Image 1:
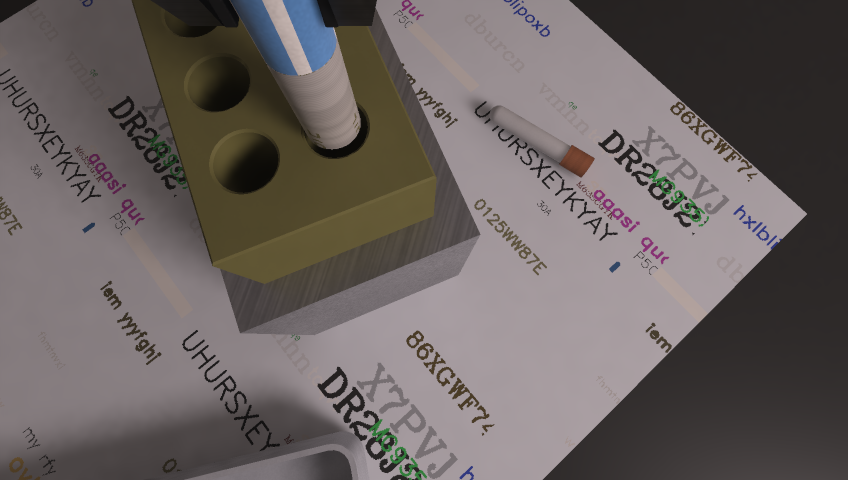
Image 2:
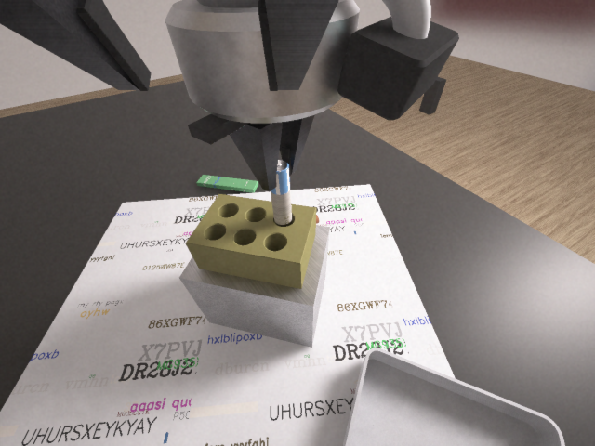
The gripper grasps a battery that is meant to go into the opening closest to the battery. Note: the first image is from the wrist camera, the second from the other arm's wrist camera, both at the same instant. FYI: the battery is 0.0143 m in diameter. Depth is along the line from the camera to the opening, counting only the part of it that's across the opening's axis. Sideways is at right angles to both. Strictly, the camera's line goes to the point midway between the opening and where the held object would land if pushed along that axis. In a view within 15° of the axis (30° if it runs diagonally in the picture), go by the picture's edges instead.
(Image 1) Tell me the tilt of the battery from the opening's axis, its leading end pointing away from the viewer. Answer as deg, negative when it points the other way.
0.0
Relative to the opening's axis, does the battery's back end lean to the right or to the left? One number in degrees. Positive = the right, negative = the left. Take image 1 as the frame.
0.0
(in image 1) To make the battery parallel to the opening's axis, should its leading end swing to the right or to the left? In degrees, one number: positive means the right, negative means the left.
0.0
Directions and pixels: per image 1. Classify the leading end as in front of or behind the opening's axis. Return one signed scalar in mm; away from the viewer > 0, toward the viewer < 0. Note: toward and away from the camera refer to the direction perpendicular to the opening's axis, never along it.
0.9
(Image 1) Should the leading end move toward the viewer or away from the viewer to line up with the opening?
Toward
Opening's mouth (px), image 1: [335, 127]
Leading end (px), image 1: [333, 124]
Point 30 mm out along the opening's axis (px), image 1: [302, 47]
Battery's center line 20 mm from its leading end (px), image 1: [313, 76]
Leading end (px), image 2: [283, 218]
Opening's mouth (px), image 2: [284, 218]
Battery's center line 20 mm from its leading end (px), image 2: [281, 199]
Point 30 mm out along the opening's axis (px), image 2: [281, 189]
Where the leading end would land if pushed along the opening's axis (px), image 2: [283, 218]
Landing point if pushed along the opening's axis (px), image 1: [333, 124]
